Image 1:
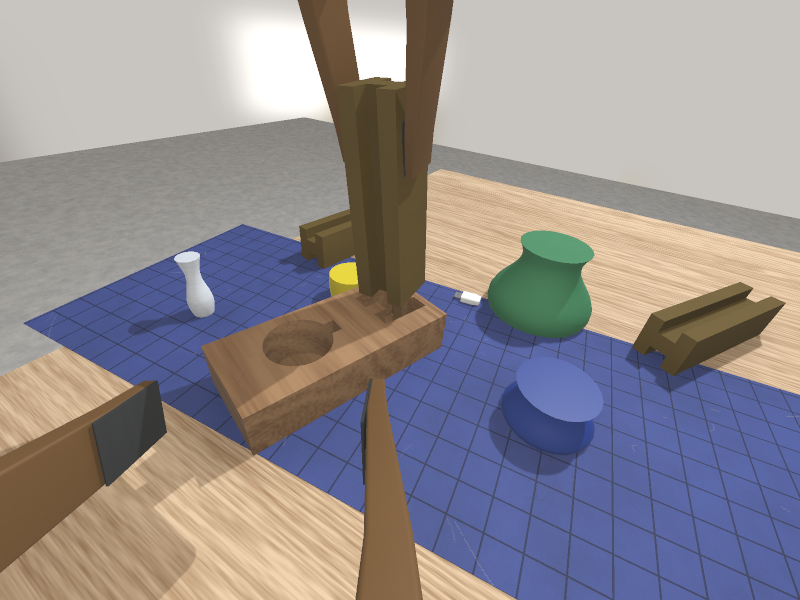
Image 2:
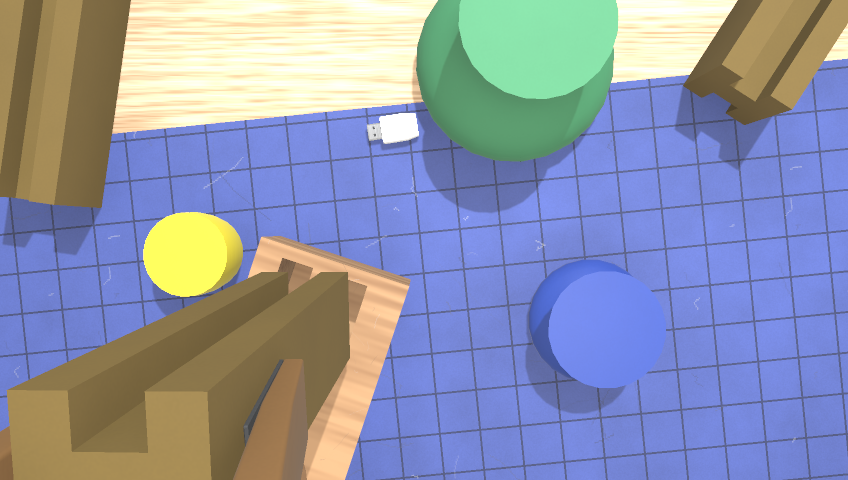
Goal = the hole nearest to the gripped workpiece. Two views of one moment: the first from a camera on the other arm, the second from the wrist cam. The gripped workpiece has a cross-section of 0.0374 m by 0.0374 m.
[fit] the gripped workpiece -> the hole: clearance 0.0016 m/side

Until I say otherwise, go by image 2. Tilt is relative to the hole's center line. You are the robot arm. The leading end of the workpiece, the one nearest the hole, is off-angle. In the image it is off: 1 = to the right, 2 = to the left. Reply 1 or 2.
1
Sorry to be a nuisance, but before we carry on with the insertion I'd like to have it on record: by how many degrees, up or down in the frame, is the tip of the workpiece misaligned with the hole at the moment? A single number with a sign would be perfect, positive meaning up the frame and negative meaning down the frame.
+5°
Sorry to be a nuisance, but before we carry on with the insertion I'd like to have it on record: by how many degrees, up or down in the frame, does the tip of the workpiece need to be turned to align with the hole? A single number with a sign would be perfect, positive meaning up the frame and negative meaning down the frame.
-5°
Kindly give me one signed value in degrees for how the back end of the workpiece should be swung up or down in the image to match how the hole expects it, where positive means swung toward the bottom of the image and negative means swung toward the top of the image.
-5°
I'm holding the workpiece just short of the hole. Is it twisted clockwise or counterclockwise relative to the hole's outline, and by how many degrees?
Counterclockwise, 19 degrees.
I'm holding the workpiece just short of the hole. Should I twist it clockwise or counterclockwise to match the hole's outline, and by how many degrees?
Clockwise, 19 degrees.
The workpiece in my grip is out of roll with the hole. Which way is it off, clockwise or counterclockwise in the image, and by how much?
Counterclockwise, by 19°.
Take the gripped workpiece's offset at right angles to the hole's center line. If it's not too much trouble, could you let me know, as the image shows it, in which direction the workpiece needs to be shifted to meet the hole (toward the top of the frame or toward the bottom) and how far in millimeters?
Toward the bottom of the frame, 2 mm
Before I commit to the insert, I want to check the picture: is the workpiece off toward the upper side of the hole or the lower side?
It's off toward the upper side in the picture.
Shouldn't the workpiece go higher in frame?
No
